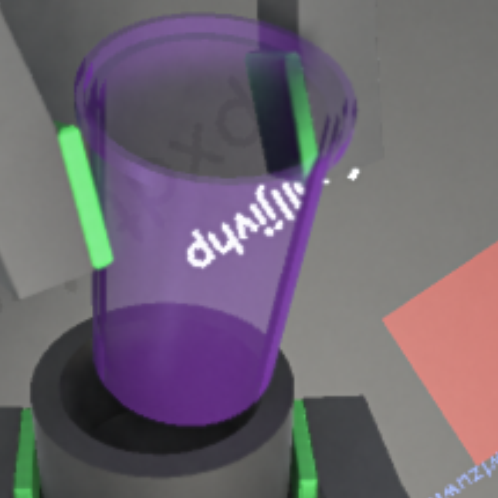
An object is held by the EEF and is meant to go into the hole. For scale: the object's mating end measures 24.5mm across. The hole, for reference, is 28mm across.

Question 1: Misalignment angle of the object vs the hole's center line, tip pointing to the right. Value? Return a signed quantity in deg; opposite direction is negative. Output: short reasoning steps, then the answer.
Tip at (183, 350)
30 mm back along its center line: (204, 183)
If it were straight, that would be at (180, 152)
The difference has a component of 22.2 px to the right
At about 8.64 px/mm, that's 22.2 / 8.64 = 2.6 mm
Its rear end leans asin(2.6 / 30) = 5° that way, so its tip points to the left
Answer: -5
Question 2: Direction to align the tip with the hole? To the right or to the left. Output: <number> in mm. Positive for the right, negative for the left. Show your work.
Tip at (183, 350), hole at (161, 381)
Gap along the axis ≈ 4.1 mm
Pushed straight in, it lands at (184, 373)
Its miss has a component of 22.7 px to the right
Scale that way ≈ 7.33 px/mm
Offset = 22.7 / 7.33 = 3.1 mm
Answer: -3.1
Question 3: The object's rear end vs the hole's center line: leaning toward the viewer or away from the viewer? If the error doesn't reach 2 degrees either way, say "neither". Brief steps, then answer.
Tip at (183, 350)
30 mm back along its center line: (204, 183)
If it were straight, that would be at (180, 152)
The difference has a component of 25.8 px toward the viewer
At about 4.21 px/mm, that's 25.8 / 4.21 = 6.1 mm
Its rear end leans asin(6.1 / 30) = 12° that way, so its tip points away from the viewer
Answer: Toward
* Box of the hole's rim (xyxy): [59, 318, 264, 454]
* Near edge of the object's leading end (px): (184, 425)
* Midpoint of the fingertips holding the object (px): (195, 217)
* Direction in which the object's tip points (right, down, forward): [-0.05, 0.69, 0.72]
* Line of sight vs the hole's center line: 49 degrees
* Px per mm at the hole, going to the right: 7.4
